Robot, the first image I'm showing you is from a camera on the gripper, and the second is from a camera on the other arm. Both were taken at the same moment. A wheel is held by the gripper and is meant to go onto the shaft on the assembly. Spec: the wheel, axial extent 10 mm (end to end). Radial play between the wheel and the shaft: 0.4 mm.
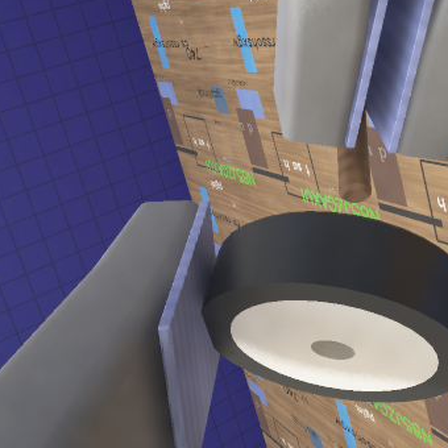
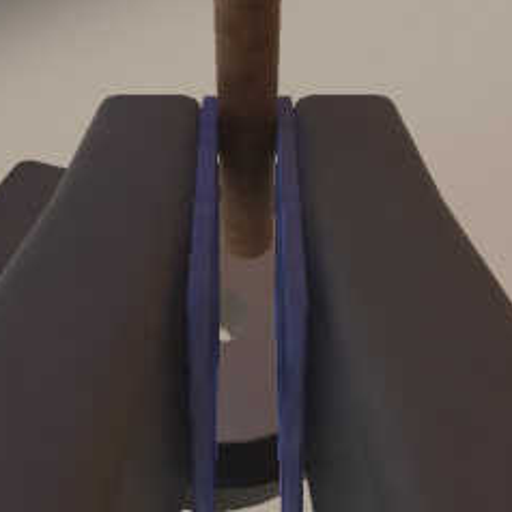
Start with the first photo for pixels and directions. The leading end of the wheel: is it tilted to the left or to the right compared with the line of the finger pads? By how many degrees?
11° right
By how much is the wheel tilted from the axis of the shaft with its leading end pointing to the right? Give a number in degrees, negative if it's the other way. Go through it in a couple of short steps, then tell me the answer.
Leading end at (344,279)
10 mm back along its center line: (333,348)
If it were straight, that would be at (347,349)
The difference has a component of 14.4 px to the left
At about 7.65 px/mm, that's 14.4 / 7.65 = 1.9 mm
Its back end leans asin(1.9 / 10) = 11° that way, so its leading end points to the right
Answer: 11
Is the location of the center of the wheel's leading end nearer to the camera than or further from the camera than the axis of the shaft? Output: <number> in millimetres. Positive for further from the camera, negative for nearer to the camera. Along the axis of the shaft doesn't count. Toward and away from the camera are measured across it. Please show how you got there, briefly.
The first photo: leading end at (344,279), shaft at (355,196)
The second photo: leading end at (223,314), shaft at (247,239)
Let g be the gap along the axis, d the offset away from the first photo's camera, and s the offset to the right in the first photo
s ≈ -2.2 mm
In the first photo it looks 11.5 mm out along the axis: 0.83 g + 0.56 d + 0.01 s = 11.5
In the second photo it looks 7.9 mm out along the axis: 0.46 g - 0.85 d + 0.25 s = 7.9
Solving: g = 15.1 mm, d = -1.8 mm
Answer: -1.8
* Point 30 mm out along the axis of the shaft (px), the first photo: (366,391)
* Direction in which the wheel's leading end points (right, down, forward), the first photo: [0.17, -0.77, 0.62]
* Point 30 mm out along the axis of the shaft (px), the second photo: (247,358)
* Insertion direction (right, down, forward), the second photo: [0.00, -0.63, -0.78]
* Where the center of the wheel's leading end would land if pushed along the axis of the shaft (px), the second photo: (221,249)
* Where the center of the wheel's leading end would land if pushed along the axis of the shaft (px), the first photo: (340,190)
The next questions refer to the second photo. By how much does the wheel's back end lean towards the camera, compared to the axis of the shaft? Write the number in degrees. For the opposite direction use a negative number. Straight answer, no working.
-3
